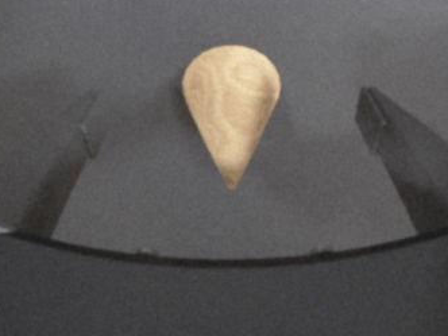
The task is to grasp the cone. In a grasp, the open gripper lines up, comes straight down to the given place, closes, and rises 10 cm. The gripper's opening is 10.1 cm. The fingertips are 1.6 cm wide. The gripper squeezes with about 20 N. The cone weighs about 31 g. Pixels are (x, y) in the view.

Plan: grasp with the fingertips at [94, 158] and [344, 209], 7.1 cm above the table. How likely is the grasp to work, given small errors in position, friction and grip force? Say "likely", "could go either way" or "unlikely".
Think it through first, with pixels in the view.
Way in: clear.
Between the pads: nothing. They close 0.3 cm short of it.
Answer: unlikely
